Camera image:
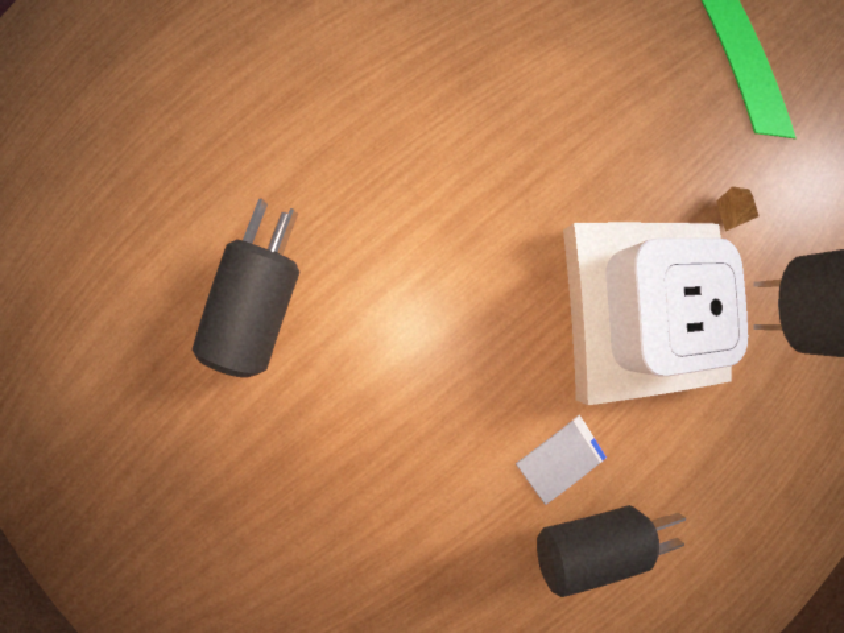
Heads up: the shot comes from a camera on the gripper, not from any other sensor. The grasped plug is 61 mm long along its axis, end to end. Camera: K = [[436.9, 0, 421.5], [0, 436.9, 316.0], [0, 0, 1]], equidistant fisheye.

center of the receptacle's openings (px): (704,308)
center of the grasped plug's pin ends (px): (770,306)
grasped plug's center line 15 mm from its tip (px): (804,305)
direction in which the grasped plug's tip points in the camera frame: [0.00, 0.00, 1.00]
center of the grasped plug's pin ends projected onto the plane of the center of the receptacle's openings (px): (715,309)

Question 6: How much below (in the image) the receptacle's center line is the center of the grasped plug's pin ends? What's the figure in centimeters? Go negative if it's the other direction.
0.09

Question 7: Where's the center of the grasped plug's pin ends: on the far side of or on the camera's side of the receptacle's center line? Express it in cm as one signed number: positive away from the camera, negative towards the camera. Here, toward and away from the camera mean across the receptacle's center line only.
0.54

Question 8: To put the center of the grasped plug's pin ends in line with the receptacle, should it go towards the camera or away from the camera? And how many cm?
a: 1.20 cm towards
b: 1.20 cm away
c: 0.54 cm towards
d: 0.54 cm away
c

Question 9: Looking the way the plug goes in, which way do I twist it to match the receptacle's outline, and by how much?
Counterclockwise, 4°
